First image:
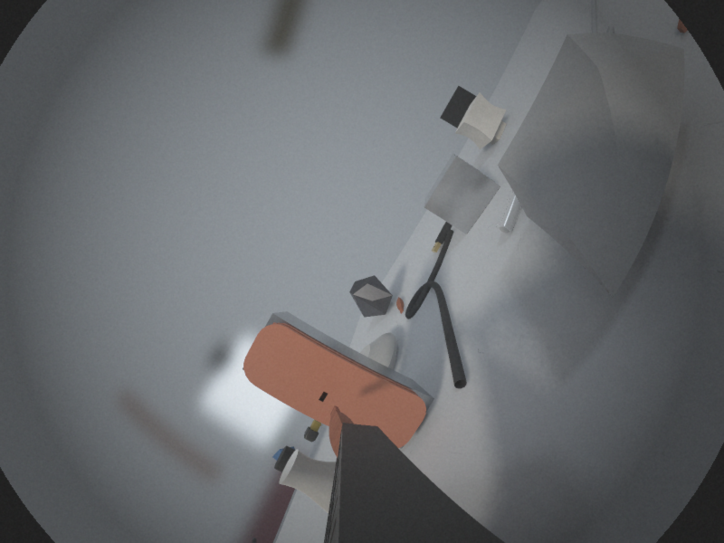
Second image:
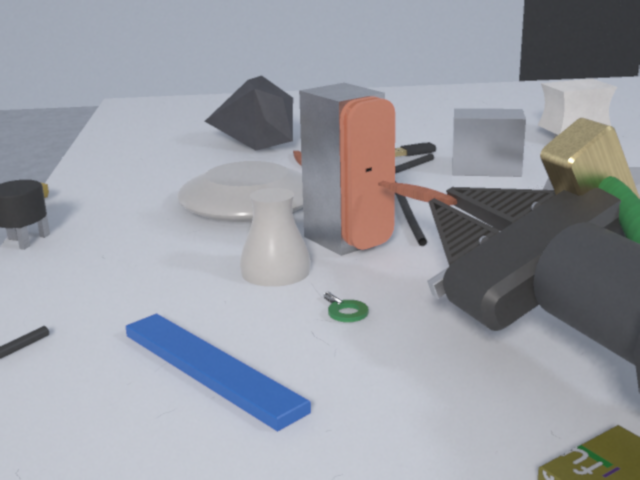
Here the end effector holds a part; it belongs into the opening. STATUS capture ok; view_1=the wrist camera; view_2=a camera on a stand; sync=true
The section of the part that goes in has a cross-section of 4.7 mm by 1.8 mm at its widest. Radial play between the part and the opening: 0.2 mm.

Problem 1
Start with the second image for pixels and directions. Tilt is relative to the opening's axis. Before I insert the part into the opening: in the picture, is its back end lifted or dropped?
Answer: Lifted
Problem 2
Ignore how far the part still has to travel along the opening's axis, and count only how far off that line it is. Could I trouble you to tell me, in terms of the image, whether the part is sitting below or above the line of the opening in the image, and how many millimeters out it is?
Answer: Below, 5.1 mm
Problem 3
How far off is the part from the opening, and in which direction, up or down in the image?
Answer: 5.1 mm down
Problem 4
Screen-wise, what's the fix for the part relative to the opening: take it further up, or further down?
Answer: Take it further up on the screen.
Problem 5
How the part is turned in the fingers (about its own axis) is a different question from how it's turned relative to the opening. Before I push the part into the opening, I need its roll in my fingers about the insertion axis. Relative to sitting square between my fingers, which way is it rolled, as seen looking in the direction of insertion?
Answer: Clockwise
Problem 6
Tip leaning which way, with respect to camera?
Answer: Toward the camera.
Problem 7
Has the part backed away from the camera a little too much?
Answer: Yes
